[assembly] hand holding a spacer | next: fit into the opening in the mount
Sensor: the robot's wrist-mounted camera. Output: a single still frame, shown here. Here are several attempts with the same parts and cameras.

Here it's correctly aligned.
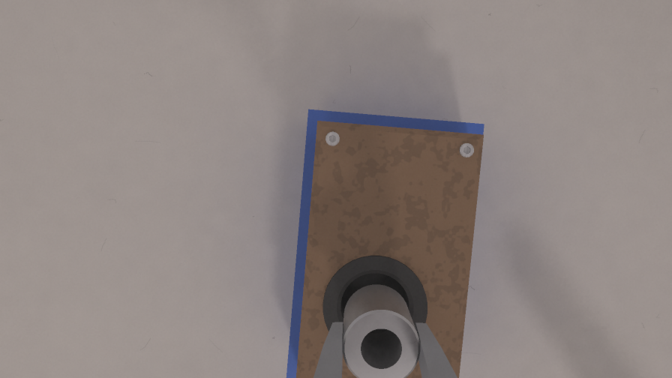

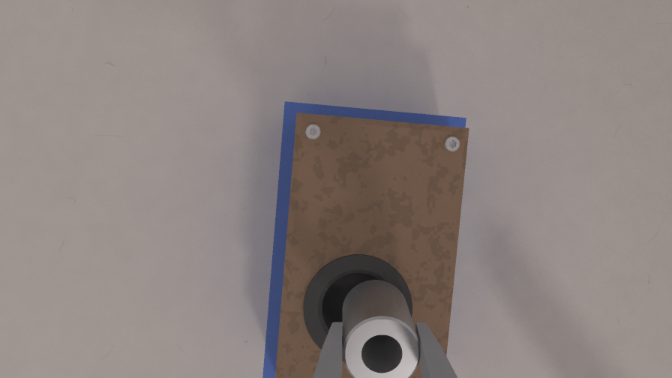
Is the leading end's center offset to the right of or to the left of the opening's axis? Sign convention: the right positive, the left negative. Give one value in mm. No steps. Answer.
4.7
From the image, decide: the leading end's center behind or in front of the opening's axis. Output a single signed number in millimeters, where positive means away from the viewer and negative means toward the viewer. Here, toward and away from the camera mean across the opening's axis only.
1.7
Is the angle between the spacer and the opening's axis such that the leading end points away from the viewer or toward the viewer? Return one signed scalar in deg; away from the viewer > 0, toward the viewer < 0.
-5
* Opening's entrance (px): [358, 309]
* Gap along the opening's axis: 1.9 mm

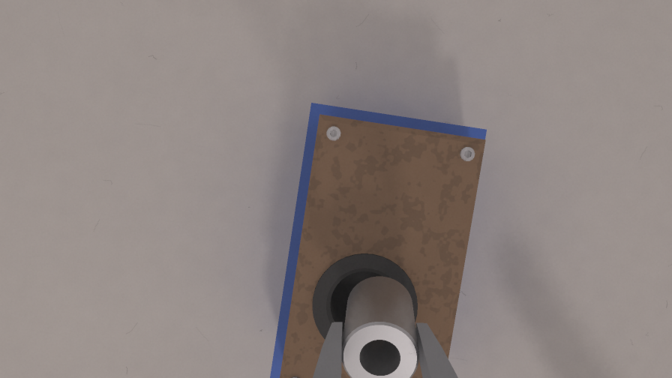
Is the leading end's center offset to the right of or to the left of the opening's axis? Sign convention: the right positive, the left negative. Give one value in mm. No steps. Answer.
4.6
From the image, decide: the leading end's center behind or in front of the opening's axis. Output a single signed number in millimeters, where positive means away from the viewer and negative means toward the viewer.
-1.8
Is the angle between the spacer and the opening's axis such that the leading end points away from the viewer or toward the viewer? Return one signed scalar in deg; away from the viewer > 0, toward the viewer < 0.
-11
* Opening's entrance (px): [364, 306]
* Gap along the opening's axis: 8.5 mm

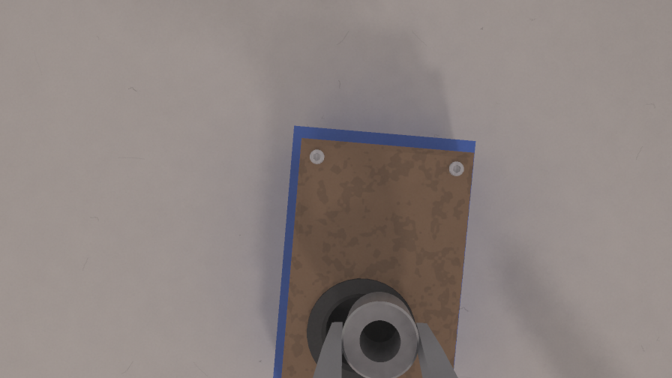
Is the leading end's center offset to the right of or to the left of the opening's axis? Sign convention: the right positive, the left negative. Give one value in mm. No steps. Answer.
5.8
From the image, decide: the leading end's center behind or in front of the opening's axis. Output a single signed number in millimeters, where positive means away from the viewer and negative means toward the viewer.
-2.6
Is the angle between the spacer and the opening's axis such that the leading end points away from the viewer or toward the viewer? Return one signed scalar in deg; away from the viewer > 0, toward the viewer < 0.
8
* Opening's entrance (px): [361, 333]
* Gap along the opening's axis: 1.6 mm

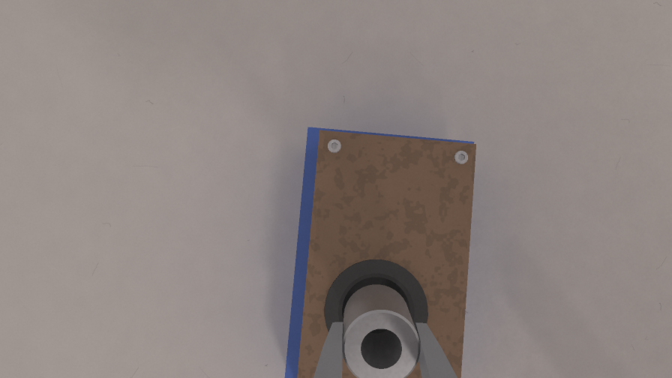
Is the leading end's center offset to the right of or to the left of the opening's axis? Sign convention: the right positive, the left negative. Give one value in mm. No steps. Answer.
-1.0
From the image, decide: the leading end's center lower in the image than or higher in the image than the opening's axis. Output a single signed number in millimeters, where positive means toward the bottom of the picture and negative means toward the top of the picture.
-0.1
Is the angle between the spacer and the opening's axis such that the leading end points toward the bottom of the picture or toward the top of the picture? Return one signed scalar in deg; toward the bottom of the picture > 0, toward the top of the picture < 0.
-8
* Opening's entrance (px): [376, 311]
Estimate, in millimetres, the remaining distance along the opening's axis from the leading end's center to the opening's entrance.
Hard to tell from nearly end-on: probably 0 to 15 mm. A look from the side would help.

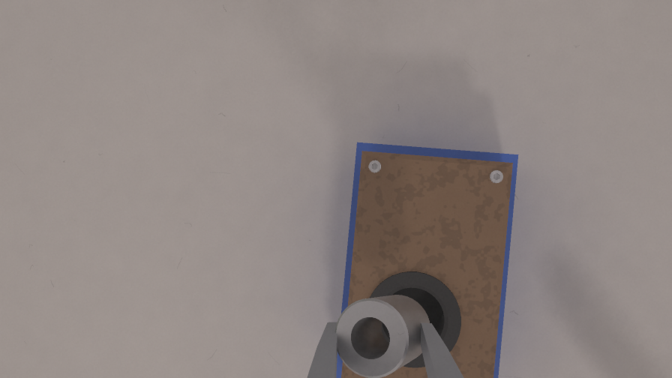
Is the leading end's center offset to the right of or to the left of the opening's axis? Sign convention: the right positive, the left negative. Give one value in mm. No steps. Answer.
-3.7
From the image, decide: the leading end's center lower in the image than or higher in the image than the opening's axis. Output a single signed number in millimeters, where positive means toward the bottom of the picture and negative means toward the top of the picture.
-3.6
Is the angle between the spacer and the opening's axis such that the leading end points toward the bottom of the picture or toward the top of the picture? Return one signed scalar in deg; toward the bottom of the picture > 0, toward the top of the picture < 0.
7
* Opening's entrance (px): [412, 319]
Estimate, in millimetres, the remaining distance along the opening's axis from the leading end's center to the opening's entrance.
Hard to tell from nearly end-on: probably 13 to 34 mm. A look from the side would help.

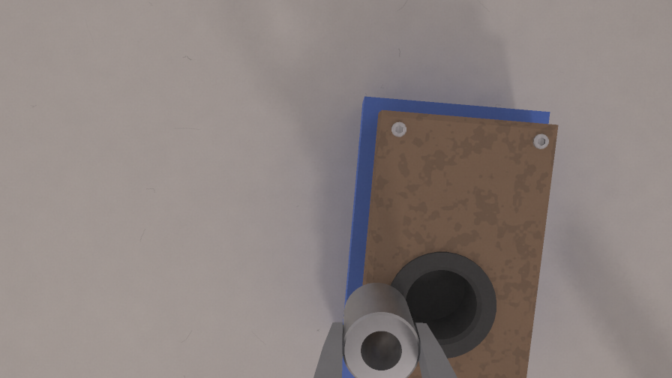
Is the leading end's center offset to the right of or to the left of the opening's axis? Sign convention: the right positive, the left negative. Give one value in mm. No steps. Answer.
-19.8
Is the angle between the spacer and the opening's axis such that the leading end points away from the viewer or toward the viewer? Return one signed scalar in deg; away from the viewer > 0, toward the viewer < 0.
0
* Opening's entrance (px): [441, 306]
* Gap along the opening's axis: 3.2 mm
